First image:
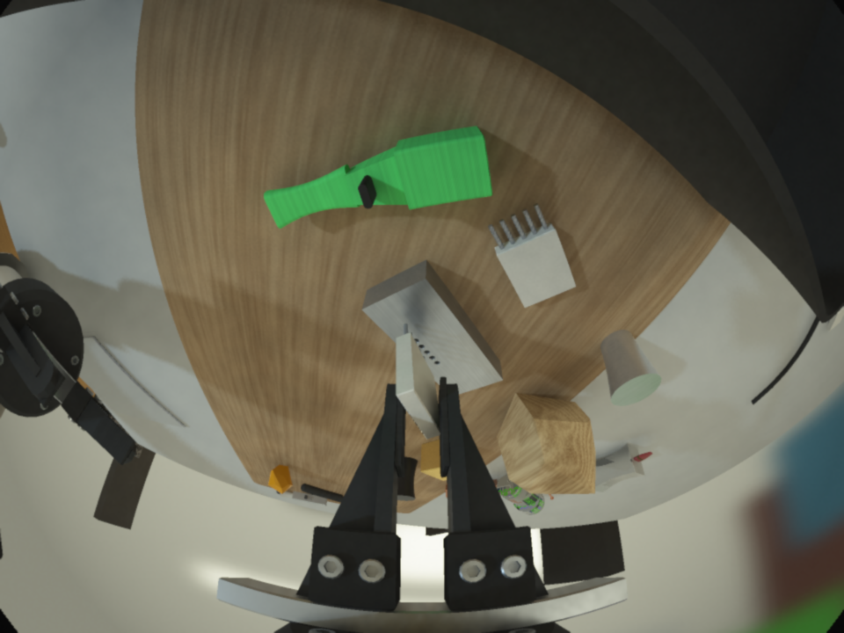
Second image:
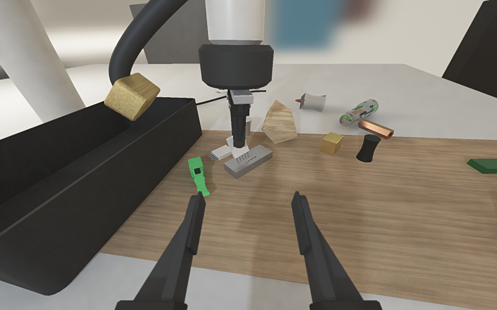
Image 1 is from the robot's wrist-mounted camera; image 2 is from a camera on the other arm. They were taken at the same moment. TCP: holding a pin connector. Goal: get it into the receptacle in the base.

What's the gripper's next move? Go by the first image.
Tilt the pin connector's back end 5° left and 14° farther from the camera, pivoting on its tip. Roll it 10° counterclockwise, as seen from its back end. Shift the pin connector 4.3 mm right and 8.8 mm farther from the camera. Then push it straight in.
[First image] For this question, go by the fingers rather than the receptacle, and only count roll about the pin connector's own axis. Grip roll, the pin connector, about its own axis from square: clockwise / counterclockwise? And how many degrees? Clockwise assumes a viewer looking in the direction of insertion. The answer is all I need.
Counterclockwise, 23°
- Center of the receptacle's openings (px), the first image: (427, 352)
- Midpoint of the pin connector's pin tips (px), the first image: (414, 342)
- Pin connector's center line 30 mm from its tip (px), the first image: (420, 410)
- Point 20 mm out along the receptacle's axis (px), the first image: (425, 401)
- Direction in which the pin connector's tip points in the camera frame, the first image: [-0.07, -0.49, 0.87]
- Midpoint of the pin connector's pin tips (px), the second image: (243, 160)
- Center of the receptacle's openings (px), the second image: (251, 159)
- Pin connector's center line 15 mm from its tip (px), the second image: (239, 149)
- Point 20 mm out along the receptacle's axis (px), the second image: (250, 144)
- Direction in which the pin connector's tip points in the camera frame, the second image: [0.29, 0.82, 0.50]
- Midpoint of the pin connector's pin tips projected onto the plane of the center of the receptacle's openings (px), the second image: (243, 162)
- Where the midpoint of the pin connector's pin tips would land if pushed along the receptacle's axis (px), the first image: (415, 334)
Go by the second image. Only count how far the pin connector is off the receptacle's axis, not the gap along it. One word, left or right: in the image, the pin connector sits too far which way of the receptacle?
left
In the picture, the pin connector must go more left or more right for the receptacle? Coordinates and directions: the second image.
More right
